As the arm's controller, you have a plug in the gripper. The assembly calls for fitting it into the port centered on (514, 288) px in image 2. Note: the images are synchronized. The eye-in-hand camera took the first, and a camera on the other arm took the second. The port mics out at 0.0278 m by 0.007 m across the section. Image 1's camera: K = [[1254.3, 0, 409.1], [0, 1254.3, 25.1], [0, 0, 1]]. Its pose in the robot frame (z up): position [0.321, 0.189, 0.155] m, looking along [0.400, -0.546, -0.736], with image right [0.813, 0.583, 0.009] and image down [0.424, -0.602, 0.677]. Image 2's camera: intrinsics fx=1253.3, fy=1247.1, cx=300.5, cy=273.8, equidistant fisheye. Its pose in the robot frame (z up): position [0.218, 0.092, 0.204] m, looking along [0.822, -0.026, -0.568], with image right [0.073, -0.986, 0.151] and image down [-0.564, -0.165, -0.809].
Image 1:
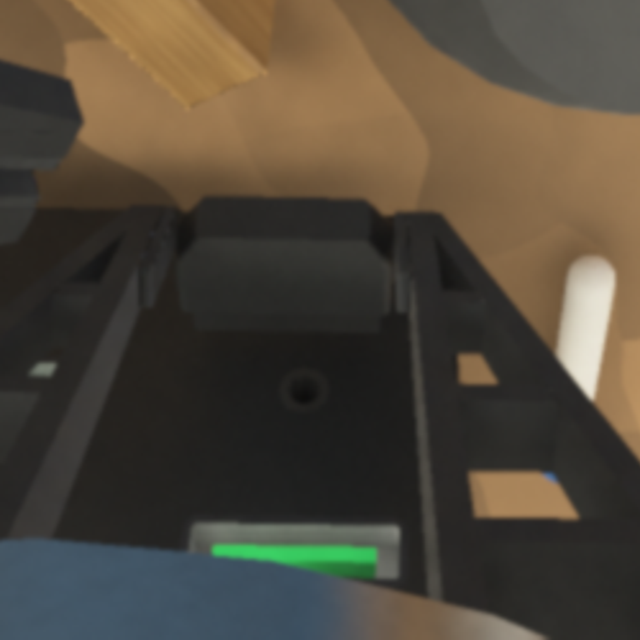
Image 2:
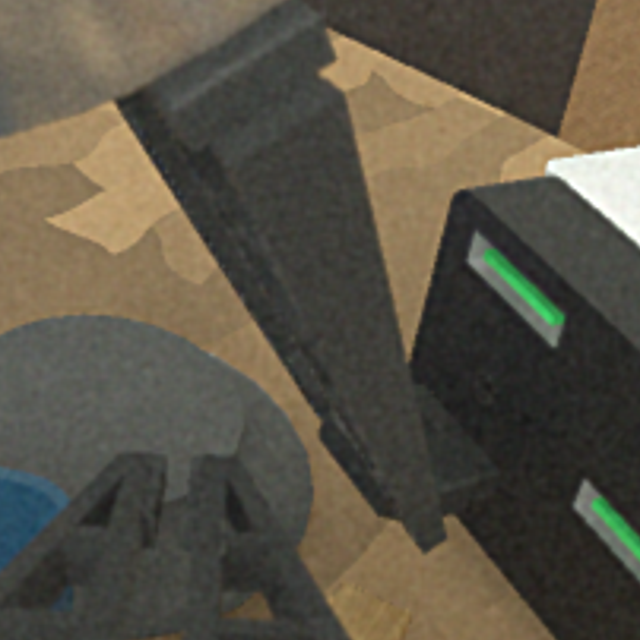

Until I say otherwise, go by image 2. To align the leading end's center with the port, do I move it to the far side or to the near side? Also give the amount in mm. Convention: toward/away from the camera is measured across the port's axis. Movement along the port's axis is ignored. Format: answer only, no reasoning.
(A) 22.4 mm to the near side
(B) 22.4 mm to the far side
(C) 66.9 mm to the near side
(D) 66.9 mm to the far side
A
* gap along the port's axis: 5.5 mm
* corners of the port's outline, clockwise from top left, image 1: [192, 523], [399, 526], [399, 578], [185, 575]
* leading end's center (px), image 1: [288, 313]
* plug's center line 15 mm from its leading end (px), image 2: [394, 453]
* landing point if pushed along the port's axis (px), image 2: [479, 431]
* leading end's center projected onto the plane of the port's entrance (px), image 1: [289, 334]
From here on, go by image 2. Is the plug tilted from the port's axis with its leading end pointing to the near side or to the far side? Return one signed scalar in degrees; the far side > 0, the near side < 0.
3
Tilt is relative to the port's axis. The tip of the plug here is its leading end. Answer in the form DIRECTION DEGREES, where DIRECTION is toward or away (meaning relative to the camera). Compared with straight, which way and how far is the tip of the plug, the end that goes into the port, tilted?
away 3
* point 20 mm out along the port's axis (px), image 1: [292, 475]
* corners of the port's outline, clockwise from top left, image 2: [475, 230], [565, 317], [554, 348], [467, 261]
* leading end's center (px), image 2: [457, 438]
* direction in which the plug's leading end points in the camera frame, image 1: [-0.04, 0.69, 0.72]
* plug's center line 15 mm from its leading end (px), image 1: [285, 257]
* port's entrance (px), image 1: [294, 550]
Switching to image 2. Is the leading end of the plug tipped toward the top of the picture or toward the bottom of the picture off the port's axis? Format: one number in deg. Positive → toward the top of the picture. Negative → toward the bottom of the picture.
-2
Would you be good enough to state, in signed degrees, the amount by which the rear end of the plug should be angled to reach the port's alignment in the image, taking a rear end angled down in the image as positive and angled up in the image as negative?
+2°
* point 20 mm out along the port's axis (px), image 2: [424, 308]
